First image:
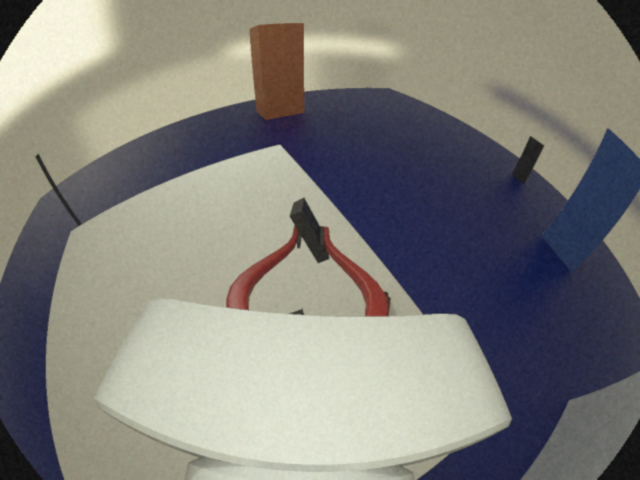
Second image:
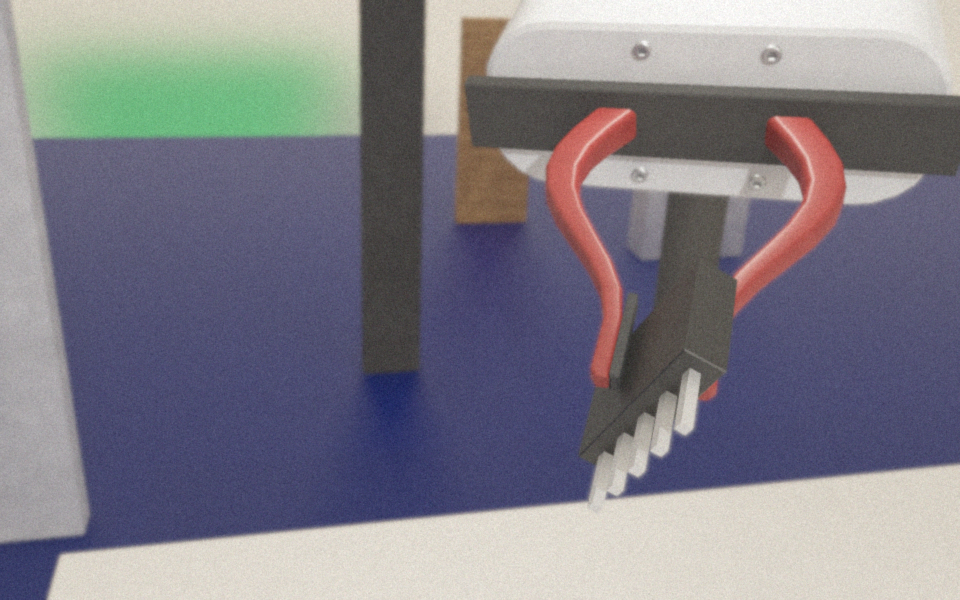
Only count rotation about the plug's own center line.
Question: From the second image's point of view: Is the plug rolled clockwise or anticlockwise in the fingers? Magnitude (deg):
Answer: 30° clockwise
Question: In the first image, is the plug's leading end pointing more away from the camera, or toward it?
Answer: away
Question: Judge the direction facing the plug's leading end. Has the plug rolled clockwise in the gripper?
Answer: yes
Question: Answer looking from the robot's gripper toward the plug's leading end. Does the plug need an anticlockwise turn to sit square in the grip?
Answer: no
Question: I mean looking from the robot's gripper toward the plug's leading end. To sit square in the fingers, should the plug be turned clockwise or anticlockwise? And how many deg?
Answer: 30° clockwise
